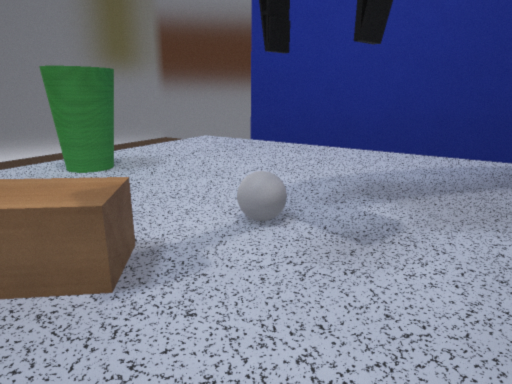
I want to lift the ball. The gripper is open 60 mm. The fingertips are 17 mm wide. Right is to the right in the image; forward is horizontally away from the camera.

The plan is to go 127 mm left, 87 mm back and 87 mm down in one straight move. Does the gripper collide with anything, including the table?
Yes
